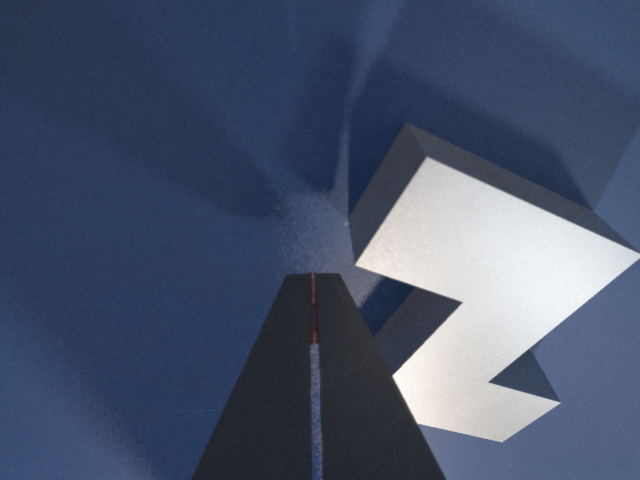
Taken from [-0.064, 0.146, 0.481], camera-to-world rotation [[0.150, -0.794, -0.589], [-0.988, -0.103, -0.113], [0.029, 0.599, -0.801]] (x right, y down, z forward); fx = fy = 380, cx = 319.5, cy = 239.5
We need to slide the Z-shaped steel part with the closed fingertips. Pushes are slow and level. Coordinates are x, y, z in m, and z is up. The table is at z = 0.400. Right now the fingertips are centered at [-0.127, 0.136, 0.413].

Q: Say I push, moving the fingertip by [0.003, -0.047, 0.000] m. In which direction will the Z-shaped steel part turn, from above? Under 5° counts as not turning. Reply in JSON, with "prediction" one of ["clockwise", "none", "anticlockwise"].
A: {"prediction": "clockwise"}

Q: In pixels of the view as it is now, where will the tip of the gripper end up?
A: [499, 288]

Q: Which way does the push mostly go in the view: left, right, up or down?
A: right
